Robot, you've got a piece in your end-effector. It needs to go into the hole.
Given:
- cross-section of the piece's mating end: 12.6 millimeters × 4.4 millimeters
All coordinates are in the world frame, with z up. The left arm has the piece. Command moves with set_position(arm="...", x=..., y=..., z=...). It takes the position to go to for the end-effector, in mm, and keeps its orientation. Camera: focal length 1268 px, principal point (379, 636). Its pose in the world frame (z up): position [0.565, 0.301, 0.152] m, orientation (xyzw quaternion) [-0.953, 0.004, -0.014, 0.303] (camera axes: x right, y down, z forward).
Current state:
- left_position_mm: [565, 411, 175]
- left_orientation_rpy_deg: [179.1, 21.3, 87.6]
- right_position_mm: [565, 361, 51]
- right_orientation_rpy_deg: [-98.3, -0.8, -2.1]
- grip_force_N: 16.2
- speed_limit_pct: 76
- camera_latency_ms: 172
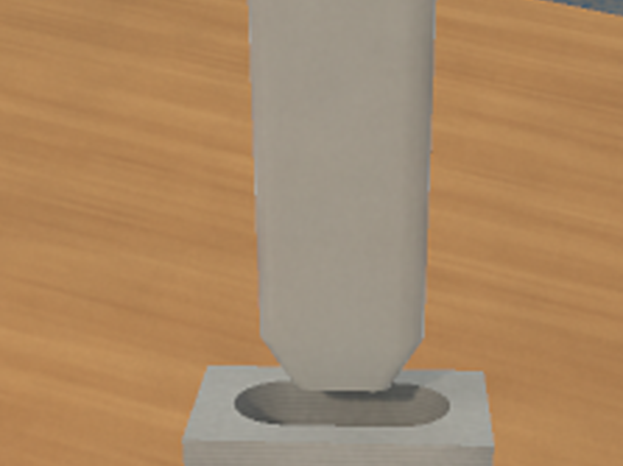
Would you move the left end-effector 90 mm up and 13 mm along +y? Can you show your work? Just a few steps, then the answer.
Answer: Now at [565, 411, 175]
Move by [0, 13, 90]
x: 565 + 0 = 565
y: 411 + 13 = 424
z: 175 + 90 = 265
=> set_position(arm="left", x=565, y=424, z=265)

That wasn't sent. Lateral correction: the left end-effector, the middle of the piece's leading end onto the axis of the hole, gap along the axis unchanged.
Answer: set_position(arm="left", x=565, y=411, z=175)
